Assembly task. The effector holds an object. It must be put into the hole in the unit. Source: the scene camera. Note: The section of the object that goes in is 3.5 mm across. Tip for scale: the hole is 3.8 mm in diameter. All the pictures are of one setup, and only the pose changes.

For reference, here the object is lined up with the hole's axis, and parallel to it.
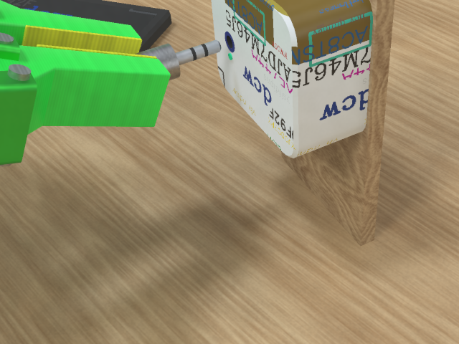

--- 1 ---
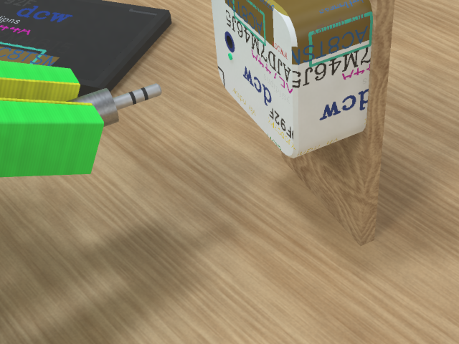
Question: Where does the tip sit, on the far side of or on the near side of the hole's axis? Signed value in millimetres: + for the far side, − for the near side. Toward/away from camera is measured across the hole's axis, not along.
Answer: 3
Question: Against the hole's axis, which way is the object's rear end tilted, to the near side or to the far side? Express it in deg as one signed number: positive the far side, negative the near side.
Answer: 0.0
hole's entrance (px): (229, 41)
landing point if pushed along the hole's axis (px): (232, 63)
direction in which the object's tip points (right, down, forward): [0.89, -0.35, 0.29]
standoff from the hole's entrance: 22 mm

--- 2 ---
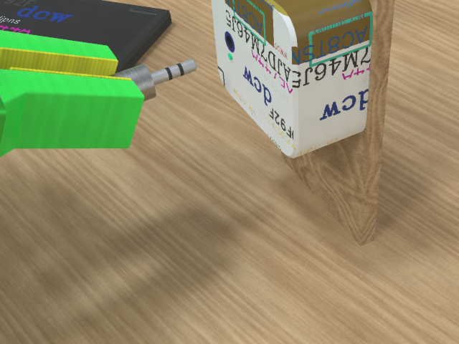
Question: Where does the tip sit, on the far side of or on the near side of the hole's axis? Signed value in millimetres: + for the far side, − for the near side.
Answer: 2
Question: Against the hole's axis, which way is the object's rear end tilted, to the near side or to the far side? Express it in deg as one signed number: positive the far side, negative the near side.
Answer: 0.4
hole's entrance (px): (229, 41)
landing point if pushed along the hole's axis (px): (230, 52)
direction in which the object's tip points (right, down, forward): [0.89, -0.36, 0.28]
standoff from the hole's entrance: 11 mm

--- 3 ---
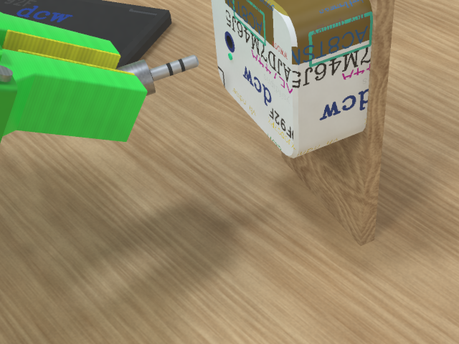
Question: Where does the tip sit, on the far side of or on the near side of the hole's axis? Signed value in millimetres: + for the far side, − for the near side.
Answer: 1
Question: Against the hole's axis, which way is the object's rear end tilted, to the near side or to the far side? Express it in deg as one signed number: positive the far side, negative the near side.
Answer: 7.0
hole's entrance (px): (229, 41)
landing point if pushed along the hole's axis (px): (230, 49)
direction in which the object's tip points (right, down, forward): [0.92, -0.34, 0.17]
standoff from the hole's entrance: 10 mm
